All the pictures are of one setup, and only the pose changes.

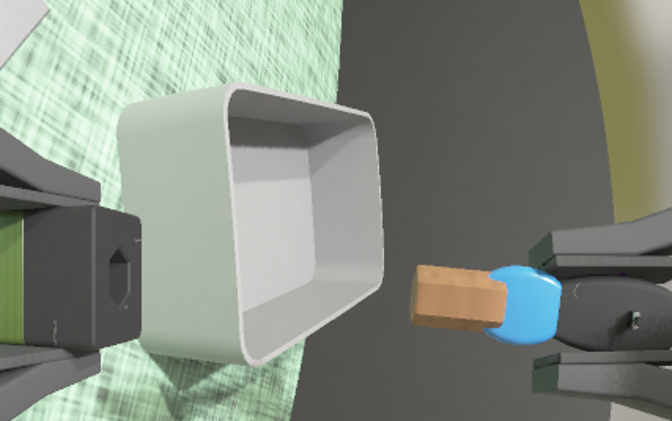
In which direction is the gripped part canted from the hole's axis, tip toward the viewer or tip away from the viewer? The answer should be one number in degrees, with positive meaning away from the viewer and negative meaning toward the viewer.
0
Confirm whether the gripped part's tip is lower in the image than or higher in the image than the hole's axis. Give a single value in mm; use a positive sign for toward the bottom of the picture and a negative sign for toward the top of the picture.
3
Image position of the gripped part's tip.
(413,294)

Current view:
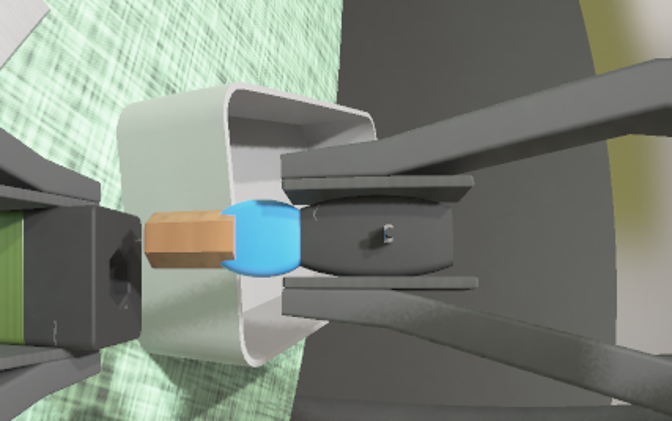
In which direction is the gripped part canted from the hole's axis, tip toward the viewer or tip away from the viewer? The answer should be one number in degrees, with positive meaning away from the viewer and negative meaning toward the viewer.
0
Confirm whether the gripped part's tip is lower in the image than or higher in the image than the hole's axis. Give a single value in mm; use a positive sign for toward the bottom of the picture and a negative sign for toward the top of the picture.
-7
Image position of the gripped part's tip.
(152,240)

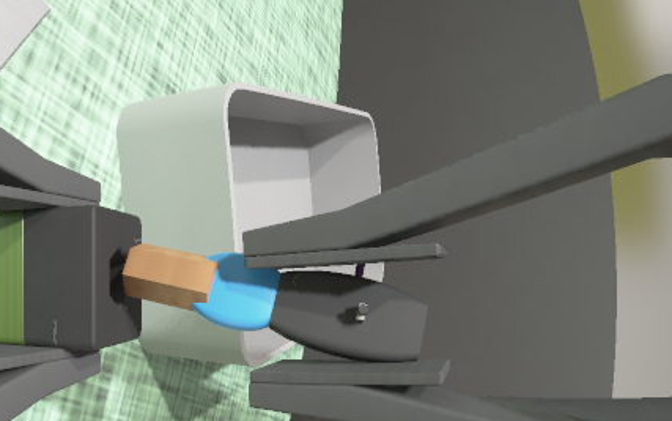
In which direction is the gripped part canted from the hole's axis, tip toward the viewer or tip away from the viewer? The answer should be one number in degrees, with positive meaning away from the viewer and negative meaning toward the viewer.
0
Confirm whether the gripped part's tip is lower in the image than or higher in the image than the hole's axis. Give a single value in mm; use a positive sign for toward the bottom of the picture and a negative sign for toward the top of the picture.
-2
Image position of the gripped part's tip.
(132,268)

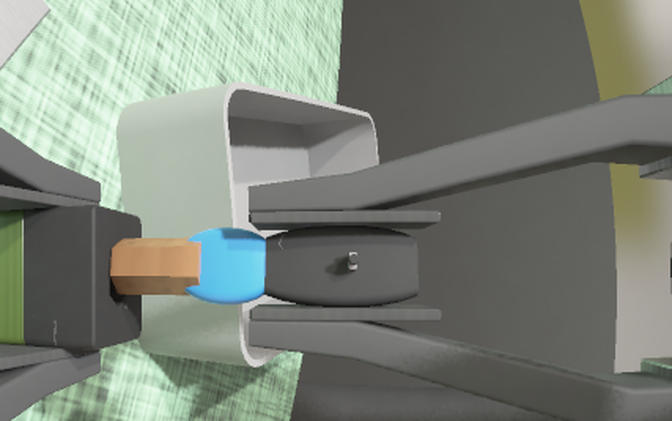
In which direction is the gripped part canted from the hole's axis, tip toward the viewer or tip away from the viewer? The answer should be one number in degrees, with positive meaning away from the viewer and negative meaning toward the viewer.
-2
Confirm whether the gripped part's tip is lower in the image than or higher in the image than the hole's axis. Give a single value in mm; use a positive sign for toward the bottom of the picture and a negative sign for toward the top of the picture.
-2
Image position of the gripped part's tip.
(119,266)

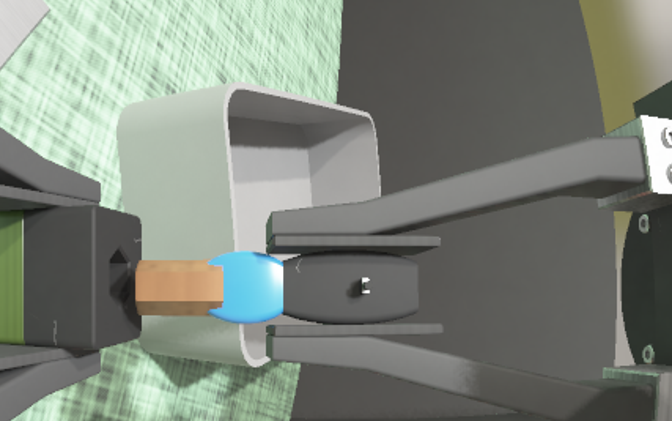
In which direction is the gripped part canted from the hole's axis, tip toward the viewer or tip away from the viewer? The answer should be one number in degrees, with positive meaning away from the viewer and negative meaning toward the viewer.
-13
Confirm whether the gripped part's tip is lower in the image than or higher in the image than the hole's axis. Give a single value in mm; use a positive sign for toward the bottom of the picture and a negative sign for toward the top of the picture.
2
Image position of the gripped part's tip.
(138,287)

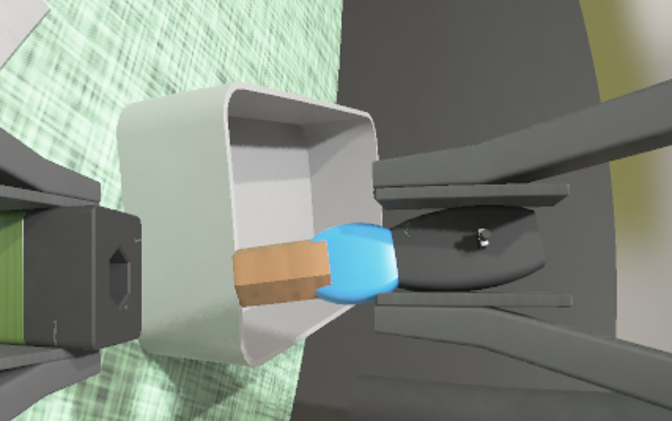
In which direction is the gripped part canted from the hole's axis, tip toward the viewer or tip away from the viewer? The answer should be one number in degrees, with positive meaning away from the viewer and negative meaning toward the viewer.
-2
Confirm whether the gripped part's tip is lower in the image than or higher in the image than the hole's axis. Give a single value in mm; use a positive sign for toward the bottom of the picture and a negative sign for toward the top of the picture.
0
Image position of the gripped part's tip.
(238,278)

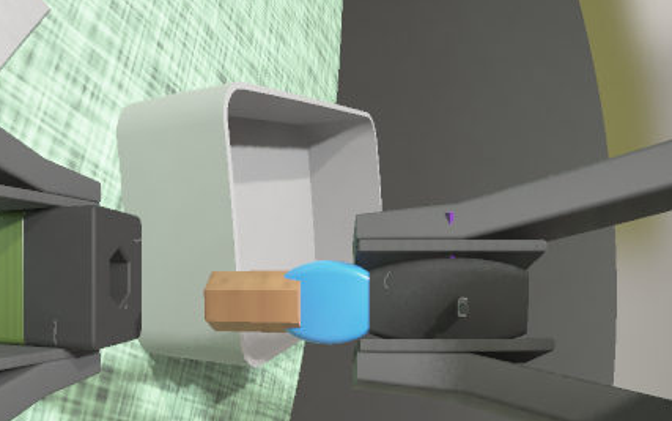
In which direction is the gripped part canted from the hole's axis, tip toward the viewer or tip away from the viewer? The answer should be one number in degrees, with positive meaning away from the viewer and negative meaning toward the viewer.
5
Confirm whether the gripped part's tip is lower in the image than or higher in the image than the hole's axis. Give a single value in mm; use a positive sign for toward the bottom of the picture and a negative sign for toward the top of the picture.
4
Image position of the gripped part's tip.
(212,301)

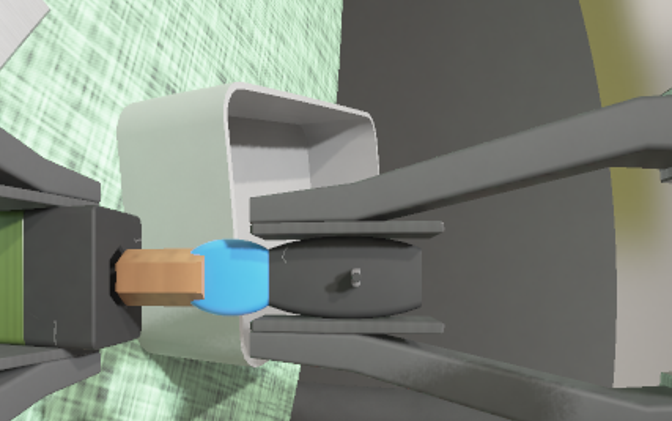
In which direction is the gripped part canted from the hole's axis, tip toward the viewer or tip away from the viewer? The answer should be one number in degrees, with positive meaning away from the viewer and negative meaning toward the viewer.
0
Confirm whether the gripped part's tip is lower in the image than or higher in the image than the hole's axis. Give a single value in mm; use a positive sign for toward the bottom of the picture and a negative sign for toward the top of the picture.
0
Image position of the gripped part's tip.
(125,277)
